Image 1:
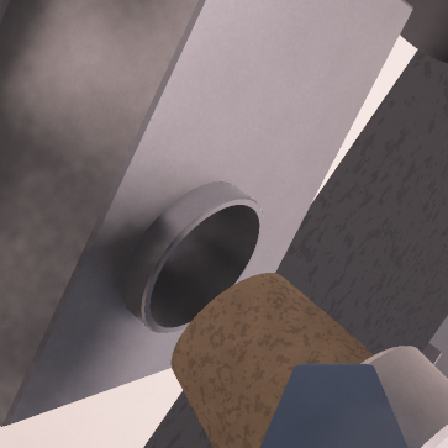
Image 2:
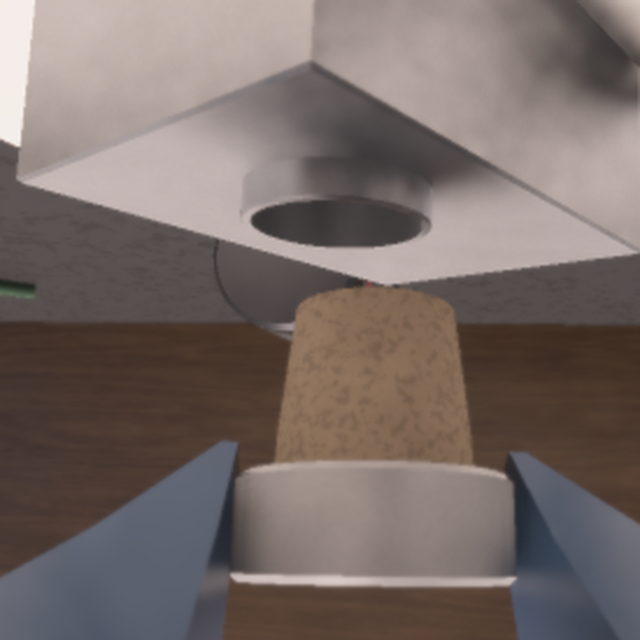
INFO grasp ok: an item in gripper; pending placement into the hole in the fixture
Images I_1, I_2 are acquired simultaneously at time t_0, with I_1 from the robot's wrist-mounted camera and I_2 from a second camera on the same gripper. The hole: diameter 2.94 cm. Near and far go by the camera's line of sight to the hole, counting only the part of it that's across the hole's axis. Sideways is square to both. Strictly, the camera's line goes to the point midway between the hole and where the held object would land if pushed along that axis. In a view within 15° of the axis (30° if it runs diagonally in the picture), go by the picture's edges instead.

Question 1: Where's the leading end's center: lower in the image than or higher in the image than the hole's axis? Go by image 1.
lower
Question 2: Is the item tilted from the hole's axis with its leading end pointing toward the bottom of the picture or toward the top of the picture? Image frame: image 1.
up
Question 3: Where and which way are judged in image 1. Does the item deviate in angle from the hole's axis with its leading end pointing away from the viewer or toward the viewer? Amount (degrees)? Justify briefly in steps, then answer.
Leading end at [232, 326]
10 mm back along its center line: [266, 367]
If it were straight, that would be at [273, 361]
The difference has a component of 1.1 px toward the viewer
At about 1.88 px/mm, that's 1.1 / 1.88 = 0.6 mm
Its rear end leans asin(0.6 / 10) = 3° that way, so its leading end points away from the viewer
So: away, 3 degrees
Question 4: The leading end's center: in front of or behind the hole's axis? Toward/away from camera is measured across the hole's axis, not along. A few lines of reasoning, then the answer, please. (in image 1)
Image 1: leading end at [232, 326], hole at [208, 266]
Image 2: leading end at [375, 314], hole at [336, 227]
Let g be the gap along the axis, d the offset away from image 1's camera, and s the offset downward in image 1
s ≈ 5.7 mm
In image 1 it looks 10.1 mm out along the axis: 0.88 g + 0.47 d - 0.01 s = 10.1
In image 2 it looks 6.7 mm across the axis (right is positive): -0.97 d - 0.26 s = 6.7
Solving: g = 16.0 mm, d = -8.4 mm
So: in front
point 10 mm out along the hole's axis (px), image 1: [243, 294]
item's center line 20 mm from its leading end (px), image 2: [373, 440]
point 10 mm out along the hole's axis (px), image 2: [333, 284]
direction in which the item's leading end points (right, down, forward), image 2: [0.01, -0.96, 0.30]
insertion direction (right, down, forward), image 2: [0.04, -0.99, 0.14]
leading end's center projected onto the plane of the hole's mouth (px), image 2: [378, 216]
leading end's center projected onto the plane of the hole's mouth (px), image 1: [173, 276]
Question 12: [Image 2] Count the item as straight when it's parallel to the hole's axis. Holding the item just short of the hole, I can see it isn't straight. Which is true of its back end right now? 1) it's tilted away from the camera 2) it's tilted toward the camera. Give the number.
2
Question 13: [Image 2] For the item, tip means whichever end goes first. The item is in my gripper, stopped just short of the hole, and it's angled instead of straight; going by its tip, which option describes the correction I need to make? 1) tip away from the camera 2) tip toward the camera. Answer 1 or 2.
2
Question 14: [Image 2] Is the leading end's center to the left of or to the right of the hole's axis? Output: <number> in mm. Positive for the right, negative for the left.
7.0
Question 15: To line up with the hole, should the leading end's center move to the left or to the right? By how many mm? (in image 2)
left, 7.0 mm
